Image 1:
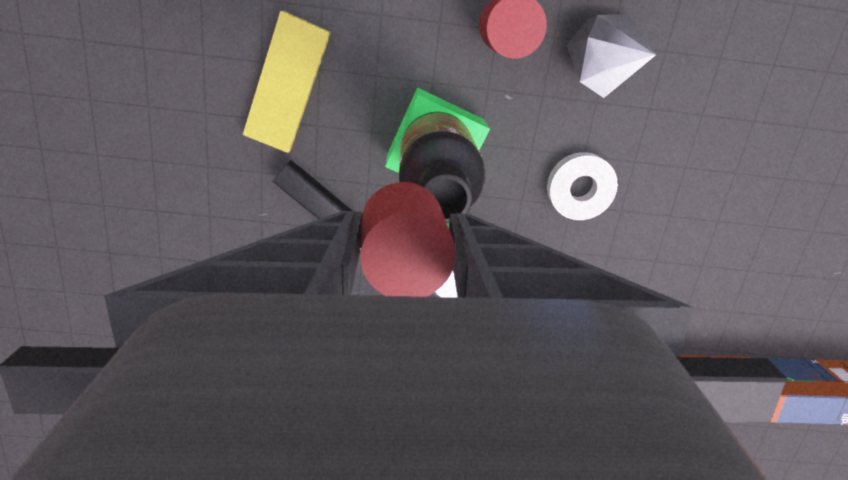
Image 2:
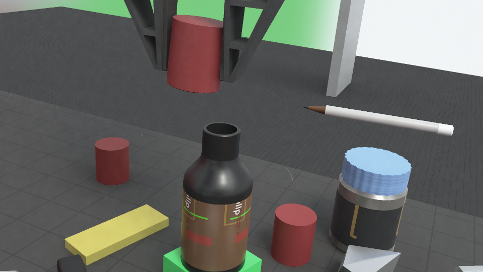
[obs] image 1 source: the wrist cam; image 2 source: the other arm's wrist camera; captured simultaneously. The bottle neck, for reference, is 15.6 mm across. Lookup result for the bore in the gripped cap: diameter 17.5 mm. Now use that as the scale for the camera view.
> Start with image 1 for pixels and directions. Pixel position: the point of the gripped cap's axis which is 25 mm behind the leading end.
[408, 256]

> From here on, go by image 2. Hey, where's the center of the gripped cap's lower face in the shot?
[193, 84]

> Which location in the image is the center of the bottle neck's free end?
[221, 128]

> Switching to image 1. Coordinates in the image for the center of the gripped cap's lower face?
[402, 220]

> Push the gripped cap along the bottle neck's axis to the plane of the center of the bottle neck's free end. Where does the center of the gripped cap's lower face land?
[403, 200]

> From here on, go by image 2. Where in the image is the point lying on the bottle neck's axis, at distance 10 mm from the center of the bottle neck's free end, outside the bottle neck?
[223, 105]

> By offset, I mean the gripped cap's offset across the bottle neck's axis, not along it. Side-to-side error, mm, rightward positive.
-12 mm

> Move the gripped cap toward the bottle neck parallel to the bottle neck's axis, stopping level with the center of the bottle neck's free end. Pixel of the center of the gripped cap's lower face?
[192, 123]

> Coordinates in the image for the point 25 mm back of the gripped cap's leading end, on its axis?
[201, 22]

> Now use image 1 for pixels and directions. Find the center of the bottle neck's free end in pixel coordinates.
[446, 199]

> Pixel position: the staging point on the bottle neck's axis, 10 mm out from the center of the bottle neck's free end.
[448, 210]

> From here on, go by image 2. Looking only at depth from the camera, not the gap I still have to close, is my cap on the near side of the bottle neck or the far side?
It's on the far side.

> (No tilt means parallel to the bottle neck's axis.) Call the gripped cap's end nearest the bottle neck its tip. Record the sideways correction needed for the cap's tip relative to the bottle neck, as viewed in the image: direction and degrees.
Right, 5°

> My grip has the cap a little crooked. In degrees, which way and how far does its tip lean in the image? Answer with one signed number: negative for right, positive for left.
5°

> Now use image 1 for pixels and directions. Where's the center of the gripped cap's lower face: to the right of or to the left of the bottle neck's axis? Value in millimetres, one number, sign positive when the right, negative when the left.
-13

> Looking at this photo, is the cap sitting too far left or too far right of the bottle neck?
It's sitting too far left.
